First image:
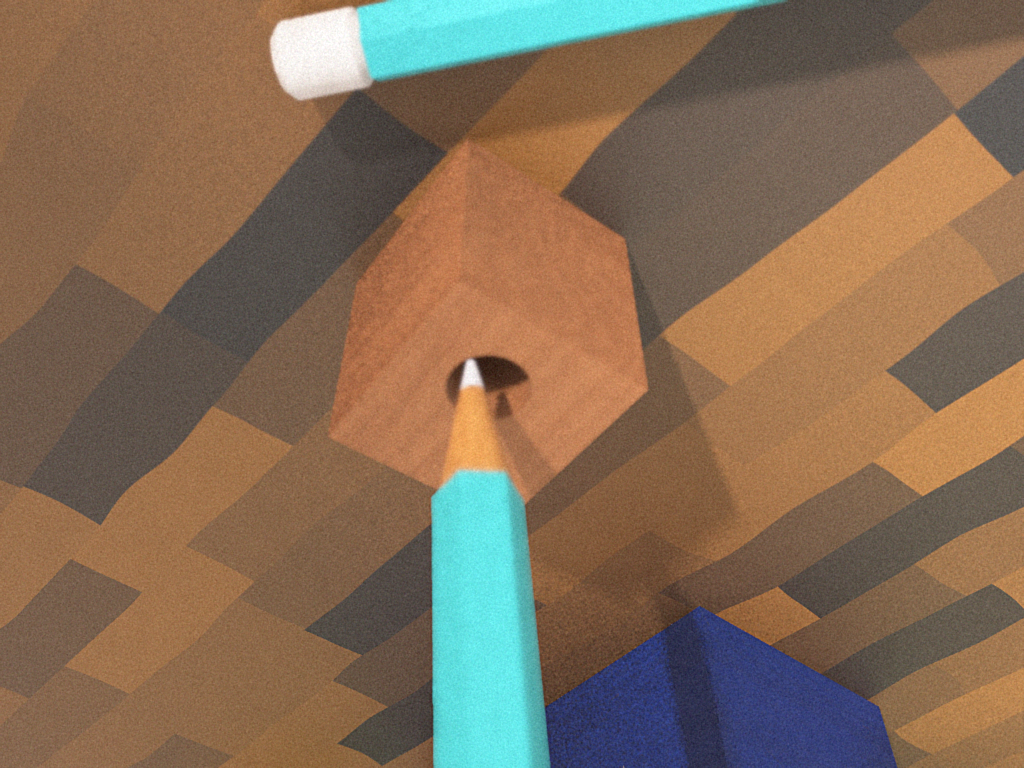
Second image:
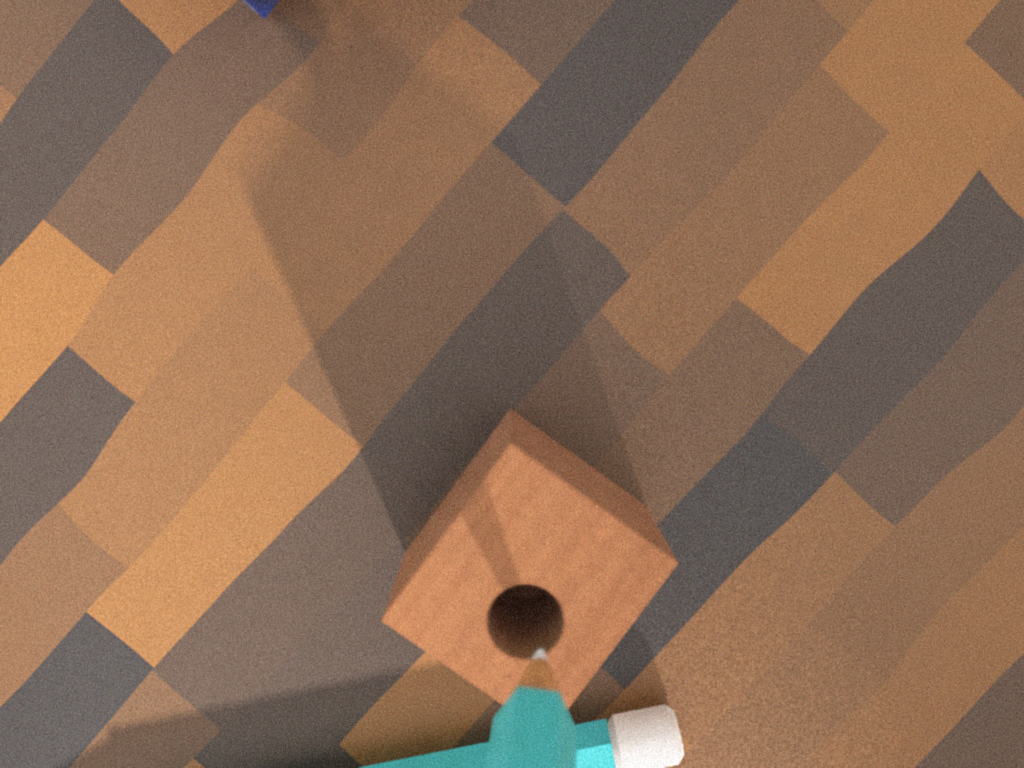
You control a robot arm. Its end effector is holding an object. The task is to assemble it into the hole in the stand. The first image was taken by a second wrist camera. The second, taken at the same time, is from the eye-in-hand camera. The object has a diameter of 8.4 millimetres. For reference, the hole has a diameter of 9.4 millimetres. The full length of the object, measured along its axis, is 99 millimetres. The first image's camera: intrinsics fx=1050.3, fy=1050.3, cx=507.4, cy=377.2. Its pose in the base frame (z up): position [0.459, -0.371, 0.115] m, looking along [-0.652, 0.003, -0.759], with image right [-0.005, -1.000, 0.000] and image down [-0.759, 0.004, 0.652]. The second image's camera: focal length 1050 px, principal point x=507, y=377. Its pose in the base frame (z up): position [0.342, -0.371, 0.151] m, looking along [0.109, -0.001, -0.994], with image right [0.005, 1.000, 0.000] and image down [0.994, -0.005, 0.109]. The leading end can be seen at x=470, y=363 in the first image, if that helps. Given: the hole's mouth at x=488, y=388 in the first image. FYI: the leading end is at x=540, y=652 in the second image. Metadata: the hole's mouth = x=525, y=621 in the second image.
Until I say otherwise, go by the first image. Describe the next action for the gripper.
Tilt the object's back end 3° to the left, pivoting on its leading end. Shift the object 2.0 mm to the right and 3.6 mm away from the viewer. Then push it straight in.

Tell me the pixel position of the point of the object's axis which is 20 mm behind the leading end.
x=478, y=503

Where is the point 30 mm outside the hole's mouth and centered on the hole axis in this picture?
x=483, y=617

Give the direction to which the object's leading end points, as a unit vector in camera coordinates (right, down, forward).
[-0.06, -0.65, 0.76]

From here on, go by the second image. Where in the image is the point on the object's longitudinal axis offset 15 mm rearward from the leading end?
x=536, y=704

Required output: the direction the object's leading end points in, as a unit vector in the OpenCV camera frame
[0.06, -0.11, 0.99]

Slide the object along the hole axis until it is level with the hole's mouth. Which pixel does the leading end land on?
x=540, y=651

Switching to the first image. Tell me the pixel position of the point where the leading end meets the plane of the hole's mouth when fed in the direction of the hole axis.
x=470, y=362

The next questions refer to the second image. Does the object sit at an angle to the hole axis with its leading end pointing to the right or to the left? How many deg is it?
3° right

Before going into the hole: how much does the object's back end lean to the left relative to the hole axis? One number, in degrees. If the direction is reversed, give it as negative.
+3
